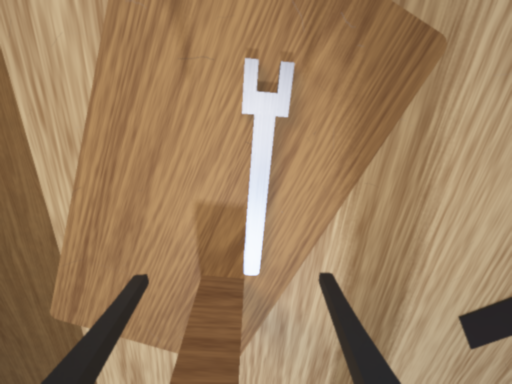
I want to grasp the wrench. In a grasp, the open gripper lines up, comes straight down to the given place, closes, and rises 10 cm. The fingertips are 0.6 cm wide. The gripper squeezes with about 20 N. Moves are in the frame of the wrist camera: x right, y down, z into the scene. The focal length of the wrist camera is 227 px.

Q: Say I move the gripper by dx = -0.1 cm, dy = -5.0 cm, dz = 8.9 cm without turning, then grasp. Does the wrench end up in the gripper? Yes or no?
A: No
